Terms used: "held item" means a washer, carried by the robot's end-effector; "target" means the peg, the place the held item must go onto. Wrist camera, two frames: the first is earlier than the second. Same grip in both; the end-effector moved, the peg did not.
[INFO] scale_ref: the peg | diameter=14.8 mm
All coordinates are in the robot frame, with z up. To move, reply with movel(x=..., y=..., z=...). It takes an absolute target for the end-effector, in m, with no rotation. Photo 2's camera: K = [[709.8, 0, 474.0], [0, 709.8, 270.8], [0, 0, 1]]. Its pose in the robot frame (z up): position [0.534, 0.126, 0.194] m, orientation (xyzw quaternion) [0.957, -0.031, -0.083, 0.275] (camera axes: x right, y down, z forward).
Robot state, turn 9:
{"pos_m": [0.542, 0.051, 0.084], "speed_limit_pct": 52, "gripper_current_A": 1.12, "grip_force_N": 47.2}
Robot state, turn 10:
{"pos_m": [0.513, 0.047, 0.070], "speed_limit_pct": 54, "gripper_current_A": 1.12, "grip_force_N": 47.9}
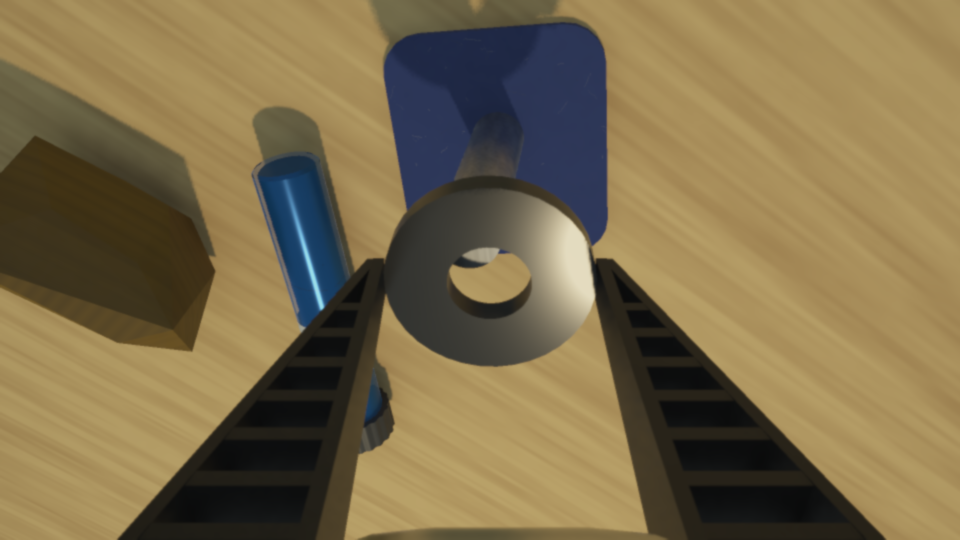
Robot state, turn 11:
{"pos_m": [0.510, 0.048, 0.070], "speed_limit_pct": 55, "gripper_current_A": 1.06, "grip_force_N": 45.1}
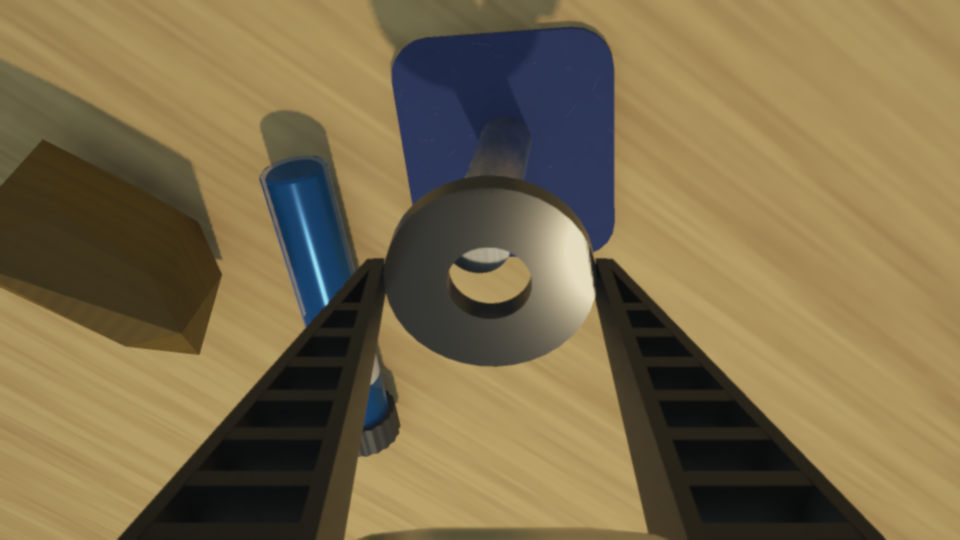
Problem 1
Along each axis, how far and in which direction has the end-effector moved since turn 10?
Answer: [-0.003, 0.001, 0.000]
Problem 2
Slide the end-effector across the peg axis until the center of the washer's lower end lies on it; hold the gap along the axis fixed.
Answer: movel(x=0.507, y=0.051, z=0.070)
